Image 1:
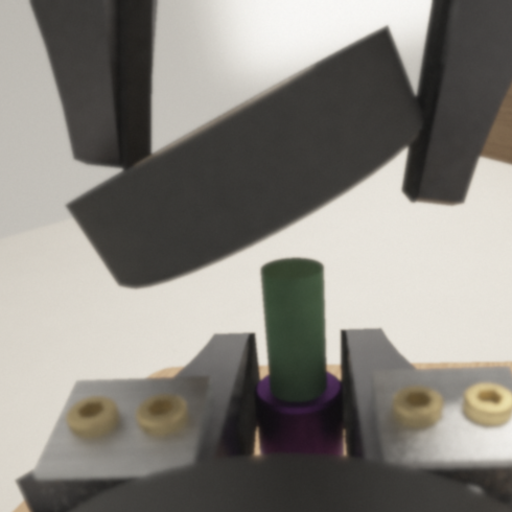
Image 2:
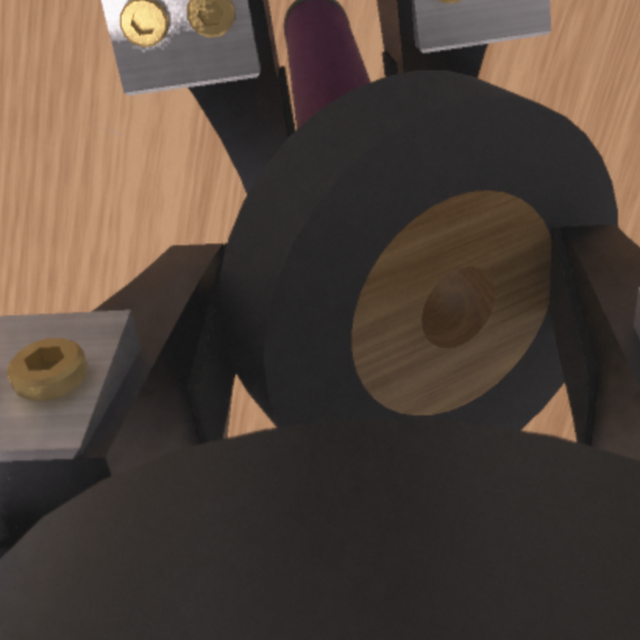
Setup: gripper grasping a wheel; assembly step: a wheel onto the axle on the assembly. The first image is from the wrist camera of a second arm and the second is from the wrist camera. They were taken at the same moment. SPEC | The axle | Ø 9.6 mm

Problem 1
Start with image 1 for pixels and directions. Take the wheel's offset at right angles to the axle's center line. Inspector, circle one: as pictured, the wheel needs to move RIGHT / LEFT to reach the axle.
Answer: Right
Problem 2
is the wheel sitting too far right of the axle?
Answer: no
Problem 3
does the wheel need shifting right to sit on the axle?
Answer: yes
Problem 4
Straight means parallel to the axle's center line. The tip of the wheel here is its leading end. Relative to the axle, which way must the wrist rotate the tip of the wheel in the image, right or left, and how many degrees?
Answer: Left, 24 degrees
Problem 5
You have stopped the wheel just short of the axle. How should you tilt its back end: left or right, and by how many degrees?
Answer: Right, 24°
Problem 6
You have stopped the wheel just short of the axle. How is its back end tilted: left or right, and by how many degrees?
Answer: Left, 24°
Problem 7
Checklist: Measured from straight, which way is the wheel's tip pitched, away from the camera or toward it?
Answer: The tip is pitched 4° toward the camera.
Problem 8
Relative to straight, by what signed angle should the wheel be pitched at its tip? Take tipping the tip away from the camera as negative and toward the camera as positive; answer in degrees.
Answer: -4°
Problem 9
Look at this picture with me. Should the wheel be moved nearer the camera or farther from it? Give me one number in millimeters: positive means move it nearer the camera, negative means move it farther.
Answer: +1 mm
